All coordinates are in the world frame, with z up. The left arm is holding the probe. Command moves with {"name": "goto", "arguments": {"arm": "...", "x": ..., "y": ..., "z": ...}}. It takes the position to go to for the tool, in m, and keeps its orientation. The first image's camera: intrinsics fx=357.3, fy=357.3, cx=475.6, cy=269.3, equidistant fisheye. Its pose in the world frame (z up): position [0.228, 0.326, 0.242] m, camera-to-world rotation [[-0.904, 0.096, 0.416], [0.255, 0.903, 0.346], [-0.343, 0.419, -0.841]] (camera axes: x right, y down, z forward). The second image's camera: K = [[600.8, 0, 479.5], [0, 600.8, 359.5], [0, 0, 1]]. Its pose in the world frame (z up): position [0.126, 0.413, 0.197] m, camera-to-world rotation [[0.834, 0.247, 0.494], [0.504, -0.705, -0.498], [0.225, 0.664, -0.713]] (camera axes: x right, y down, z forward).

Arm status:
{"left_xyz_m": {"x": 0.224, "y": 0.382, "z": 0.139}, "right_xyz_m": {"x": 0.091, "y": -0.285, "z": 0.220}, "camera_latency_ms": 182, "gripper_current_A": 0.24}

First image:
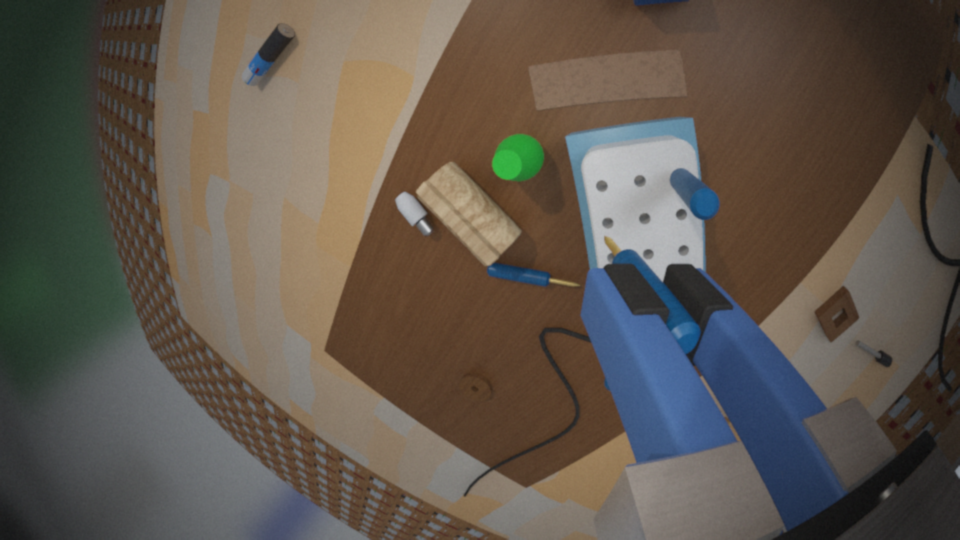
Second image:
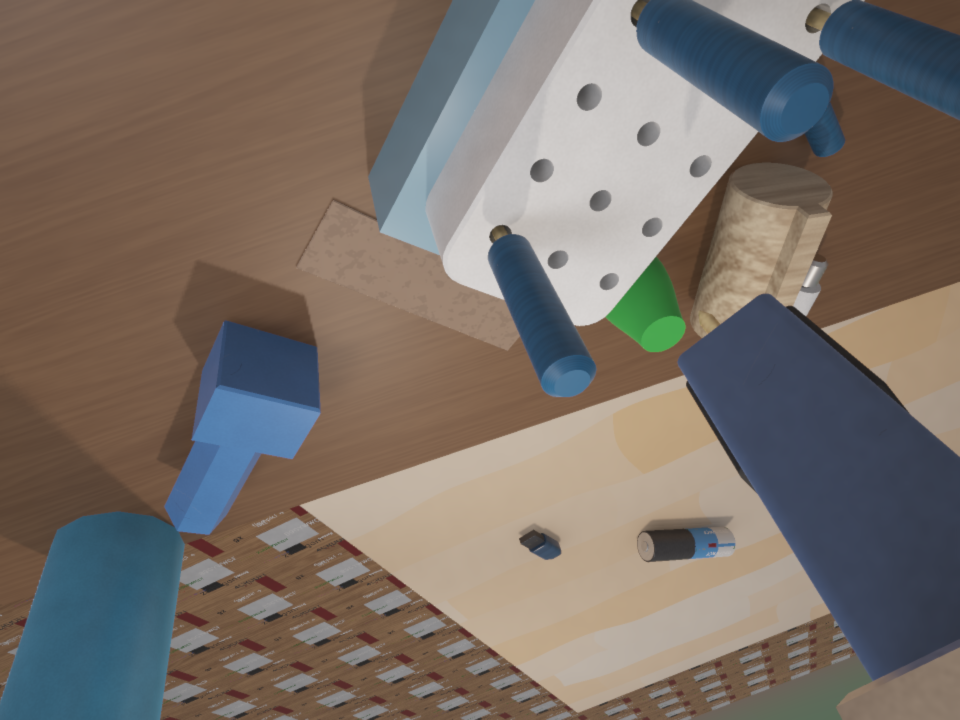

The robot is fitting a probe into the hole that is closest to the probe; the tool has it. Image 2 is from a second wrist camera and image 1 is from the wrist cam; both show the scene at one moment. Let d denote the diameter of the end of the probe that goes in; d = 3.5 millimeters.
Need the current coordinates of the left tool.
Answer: {"x": 0.224, "y": 0.382, "z": 0.139}

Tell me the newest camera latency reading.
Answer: 182 ms

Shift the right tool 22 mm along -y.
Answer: {"name": "goto", "arguments": {"arm": "right", "x": 0.091, "y": -0.307, "z": 0.220}}

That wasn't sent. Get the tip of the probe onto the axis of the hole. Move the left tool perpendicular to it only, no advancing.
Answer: {"name": "goto", "arguments": {"arm": "left", "x": 0.223, "y": 0.386, "z": 0.139}}
